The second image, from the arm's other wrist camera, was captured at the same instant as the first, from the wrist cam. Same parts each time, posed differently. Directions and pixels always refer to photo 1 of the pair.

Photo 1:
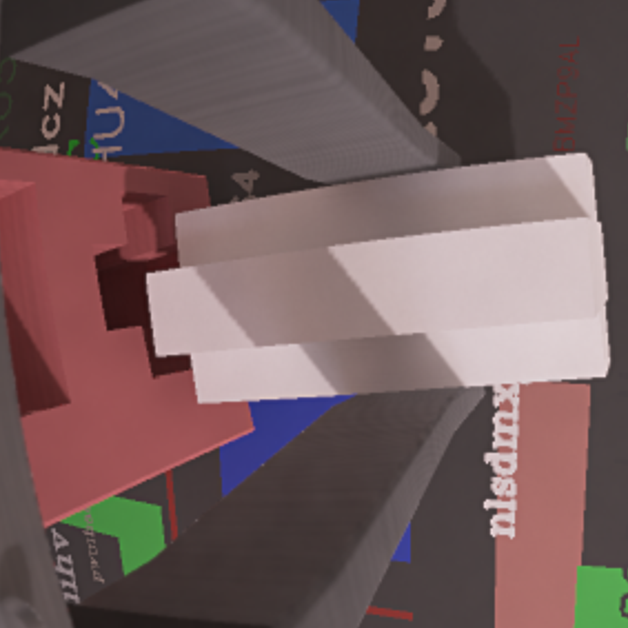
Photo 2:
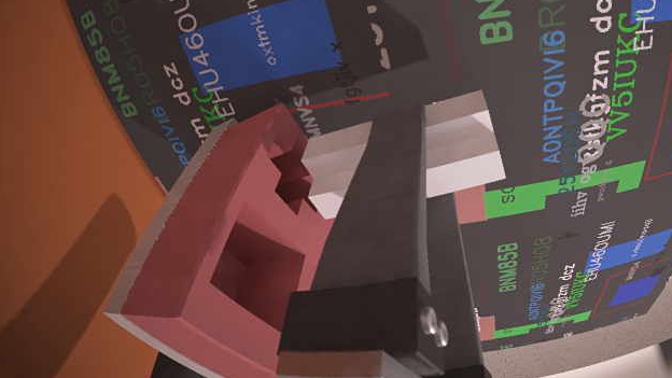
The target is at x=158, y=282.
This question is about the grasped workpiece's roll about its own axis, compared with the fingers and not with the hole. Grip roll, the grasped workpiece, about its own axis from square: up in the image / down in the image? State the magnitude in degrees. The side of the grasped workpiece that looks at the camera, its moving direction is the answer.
1° down

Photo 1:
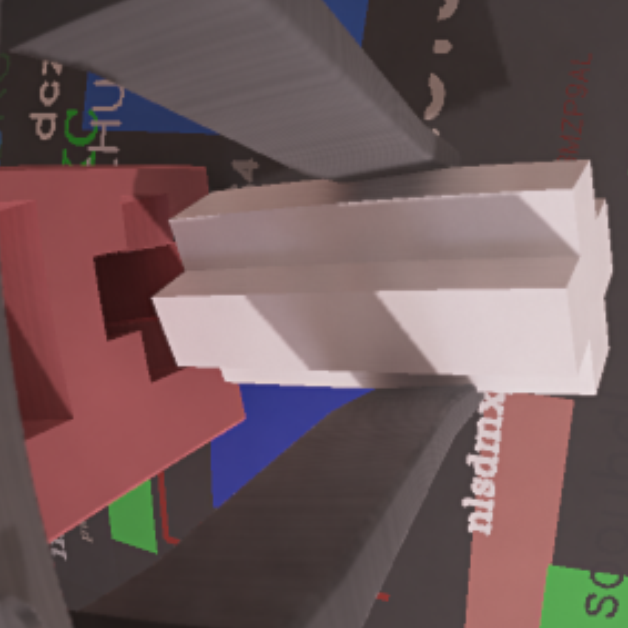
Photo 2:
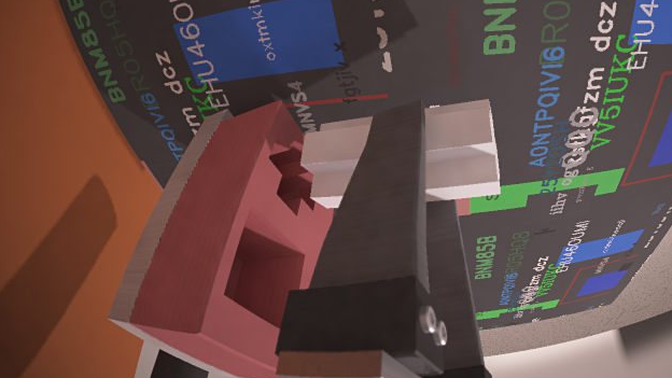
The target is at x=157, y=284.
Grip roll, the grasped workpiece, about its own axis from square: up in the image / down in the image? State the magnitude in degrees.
24° down

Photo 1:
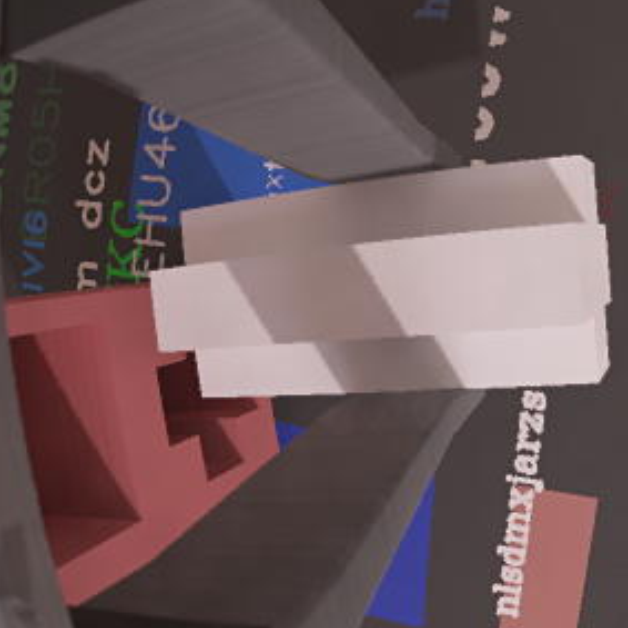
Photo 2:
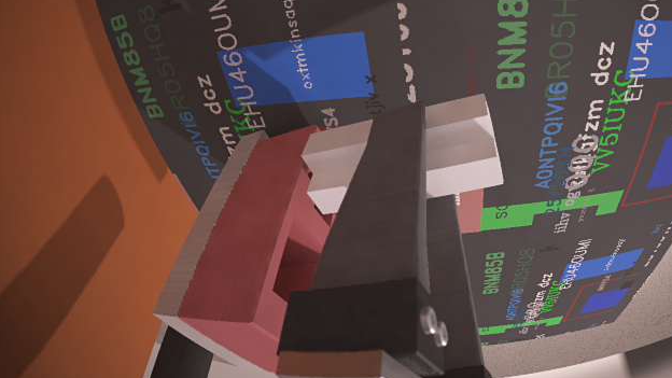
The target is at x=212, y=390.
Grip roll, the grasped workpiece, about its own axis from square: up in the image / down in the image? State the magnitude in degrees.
2° down

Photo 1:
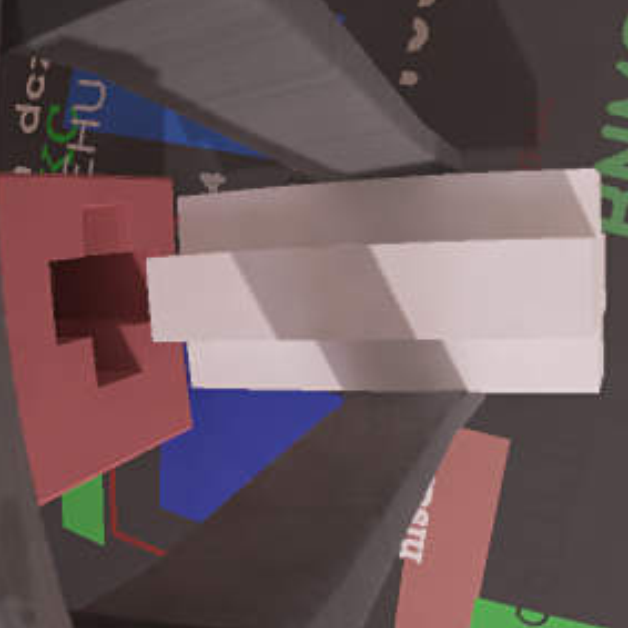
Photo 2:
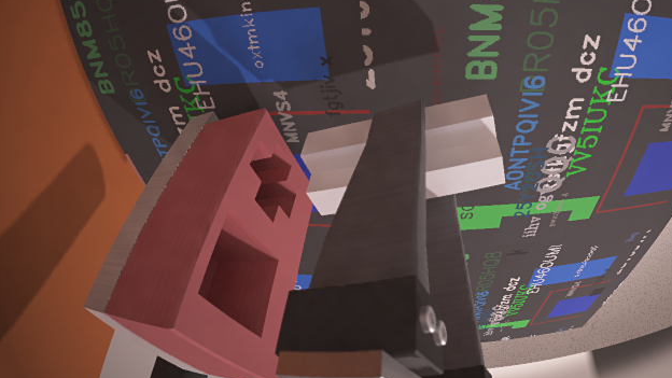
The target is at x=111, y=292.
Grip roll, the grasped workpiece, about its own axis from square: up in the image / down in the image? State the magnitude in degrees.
3° down

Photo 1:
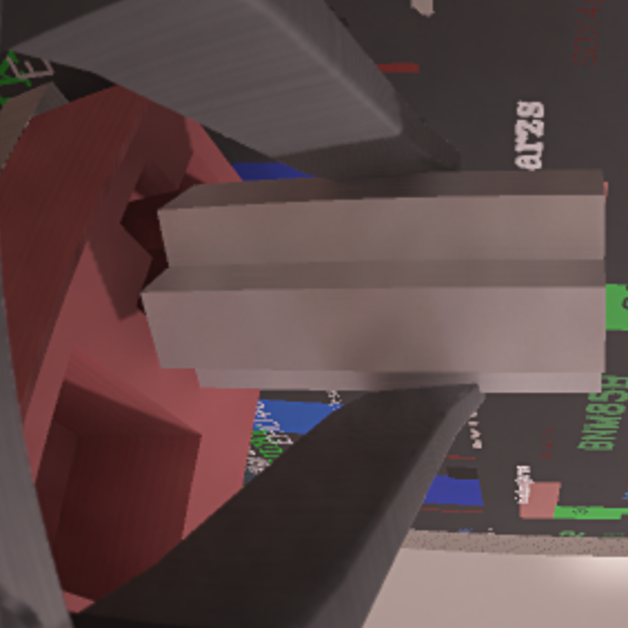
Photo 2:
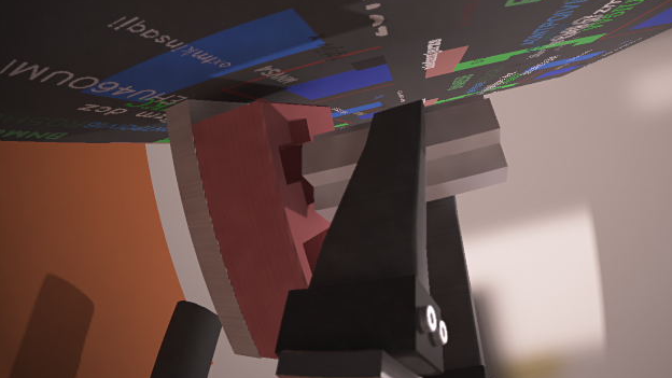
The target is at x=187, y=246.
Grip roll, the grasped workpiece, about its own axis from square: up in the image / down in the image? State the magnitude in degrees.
23° down
